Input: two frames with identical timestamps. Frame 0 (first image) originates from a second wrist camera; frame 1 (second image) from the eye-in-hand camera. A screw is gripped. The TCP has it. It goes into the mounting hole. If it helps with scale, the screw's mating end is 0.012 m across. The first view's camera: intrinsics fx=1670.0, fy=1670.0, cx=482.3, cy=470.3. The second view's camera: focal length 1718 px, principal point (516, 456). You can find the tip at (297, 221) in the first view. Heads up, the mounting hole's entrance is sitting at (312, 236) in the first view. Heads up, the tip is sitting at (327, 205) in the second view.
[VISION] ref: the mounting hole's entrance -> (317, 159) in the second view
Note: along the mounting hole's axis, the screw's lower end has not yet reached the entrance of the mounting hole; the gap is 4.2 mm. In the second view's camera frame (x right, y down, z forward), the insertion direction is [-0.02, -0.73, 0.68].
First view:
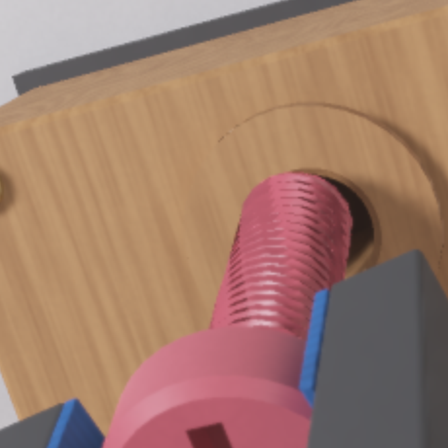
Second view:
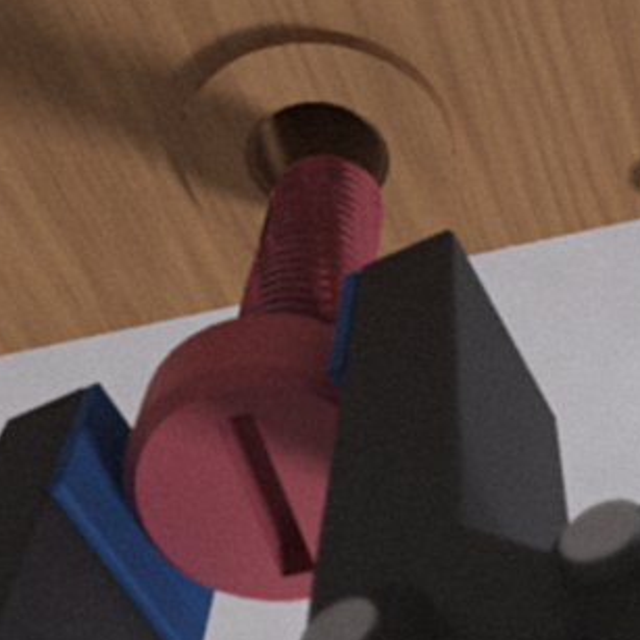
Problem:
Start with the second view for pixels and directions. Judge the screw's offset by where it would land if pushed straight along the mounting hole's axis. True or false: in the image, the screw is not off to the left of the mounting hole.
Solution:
True
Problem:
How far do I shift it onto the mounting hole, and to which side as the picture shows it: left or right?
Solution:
1.5 mm to the left
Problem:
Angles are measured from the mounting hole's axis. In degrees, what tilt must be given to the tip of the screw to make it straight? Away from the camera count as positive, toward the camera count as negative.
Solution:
-12.9°
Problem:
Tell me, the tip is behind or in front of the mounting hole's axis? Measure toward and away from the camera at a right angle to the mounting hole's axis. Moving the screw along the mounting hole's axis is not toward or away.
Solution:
behind
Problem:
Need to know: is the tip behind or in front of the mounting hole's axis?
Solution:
behind
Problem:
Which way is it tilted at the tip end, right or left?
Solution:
right
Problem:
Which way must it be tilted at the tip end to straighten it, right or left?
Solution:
left
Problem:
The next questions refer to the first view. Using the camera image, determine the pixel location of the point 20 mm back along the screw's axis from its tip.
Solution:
(278, 311)
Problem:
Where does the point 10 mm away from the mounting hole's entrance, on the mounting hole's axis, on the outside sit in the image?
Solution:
(302, 258)
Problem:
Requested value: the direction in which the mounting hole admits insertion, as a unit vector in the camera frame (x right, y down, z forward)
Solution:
[0.02, -0.35, 0.94]
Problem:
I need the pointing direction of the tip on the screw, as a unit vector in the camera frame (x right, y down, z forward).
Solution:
[0.00, -0.56, 0.83]
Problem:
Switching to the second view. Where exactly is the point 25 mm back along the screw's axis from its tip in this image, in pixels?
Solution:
(303, 324)
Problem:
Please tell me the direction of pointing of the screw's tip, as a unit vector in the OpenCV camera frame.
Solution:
[0.00, -0.56, 0.83]
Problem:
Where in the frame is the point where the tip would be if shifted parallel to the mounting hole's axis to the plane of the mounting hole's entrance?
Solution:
(330, 179)
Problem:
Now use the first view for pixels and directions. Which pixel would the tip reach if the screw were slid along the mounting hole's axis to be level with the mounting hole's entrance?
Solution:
(301, 212)
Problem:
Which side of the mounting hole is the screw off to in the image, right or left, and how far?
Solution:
Left, 1.1 mm
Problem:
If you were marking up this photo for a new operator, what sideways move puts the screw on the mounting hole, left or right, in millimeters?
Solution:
Right, 1.1 mm
